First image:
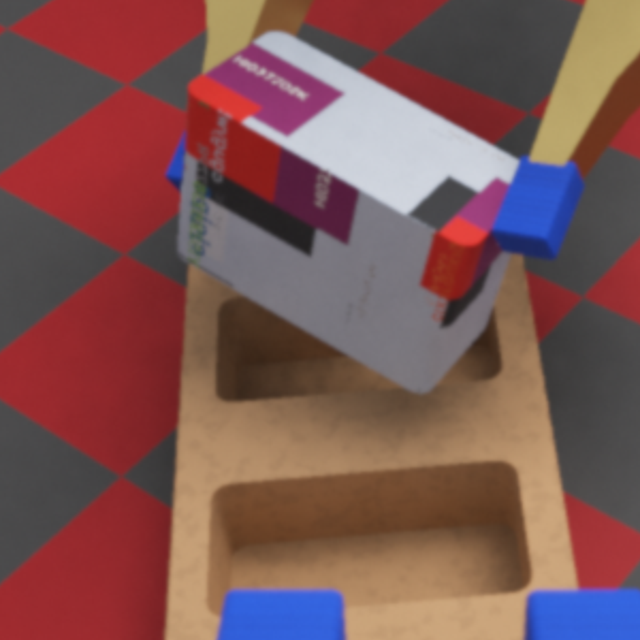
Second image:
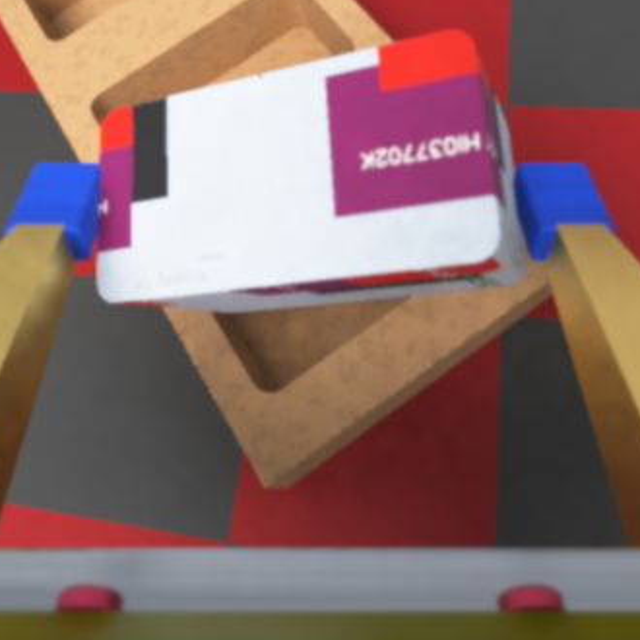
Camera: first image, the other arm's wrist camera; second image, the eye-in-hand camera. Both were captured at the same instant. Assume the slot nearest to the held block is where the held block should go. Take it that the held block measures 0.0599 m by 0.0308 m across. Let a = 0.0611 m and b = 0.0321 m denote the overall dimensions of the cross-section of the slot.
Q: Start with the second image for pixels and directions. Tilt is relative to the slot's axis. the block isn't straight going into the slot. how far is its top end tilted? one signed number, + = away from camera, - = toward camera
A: -6°
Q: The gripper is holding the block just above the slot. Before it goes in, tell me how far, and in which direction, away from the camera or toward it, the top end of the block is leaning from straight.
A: 6 degrees, toward the camera
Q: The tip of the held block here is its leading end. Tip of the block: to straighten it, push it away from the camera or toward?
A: Toward
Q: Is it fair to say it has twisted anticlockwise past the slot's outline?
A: No
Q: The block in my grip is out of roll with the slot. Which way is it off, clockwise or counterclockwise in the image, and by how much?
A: Clockwise, by 33°.
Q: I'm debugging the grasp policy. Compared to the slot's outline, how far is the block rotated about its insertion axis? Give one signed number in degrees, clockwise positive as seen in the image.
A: 33°
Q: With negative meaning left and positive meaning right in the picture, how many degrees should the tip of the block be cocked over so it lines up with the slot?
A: -15°
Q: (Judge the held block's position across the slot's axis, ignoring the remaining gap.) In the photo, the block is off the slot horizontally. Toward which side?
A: The right side
